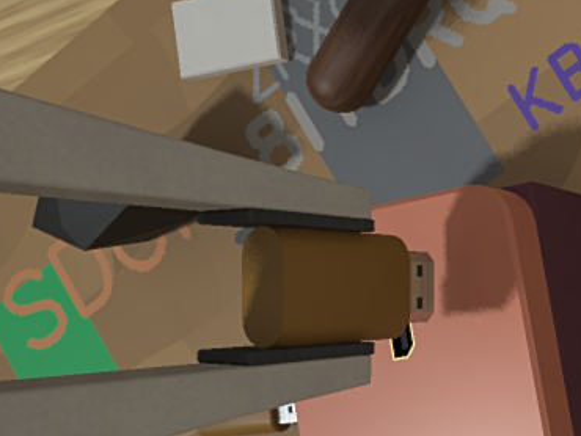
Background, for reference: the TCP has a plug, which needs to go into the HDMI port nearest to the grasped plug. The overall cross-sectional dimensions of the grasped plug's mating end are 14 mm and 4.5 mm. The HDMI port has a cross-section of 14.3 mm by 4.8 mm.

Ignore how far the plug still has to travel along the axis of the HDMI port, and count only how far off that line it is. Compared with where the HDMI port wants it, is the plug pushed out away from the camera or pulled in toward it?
Pulled in

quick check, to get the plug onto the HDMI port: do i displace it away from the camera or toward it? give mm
away from the camera, 11 mm

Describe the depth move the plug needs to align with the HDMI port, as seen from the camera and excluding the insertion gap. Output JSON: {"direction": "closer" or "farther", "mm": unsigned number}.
{"direction": "farther", "mm": 11}

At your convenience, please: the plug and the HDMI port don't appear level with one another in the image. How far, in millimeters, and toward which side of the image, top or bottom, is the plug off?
Toward the top, 7 mm

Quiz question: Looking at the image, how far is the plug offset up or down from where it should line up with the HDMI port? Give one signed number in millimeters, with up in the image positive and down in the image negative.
+7 mm

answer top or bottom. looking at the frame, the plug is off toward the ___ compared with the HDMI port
top

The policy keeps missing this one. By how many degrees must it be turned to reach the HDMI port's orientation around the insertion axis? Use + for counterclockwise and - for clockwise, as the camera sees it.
10°

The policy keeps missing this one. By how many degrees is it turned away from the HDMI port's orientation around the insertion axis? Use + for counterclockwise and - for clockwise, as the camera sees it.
-10°

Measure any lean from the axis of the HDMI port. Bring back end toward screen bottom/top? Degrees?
Toward screen bottom, 3°

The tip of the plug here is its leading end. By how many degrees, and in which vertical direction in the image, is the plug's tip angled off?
3° down

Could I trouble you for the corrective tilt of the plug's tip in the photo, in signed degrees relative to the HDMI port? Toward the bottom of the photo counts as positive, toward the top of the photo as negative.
-3°

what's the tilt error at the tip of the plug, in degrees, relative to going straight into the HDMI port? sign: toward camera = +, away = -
+14°

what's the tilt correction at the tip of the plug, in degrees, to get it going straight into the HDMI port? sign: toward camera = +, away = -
-14°
